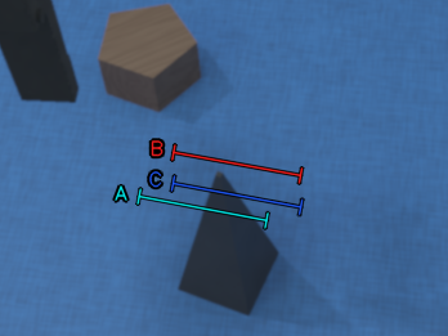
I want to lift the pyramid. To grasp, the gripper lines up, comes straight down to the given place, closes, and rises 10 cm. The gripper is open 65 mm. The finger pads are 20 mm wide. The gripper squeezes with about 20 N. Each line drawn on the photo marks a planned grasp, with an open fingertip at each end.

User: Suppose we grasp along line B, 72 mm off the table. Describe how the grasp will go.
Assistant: The fingers miss it, and close on air.
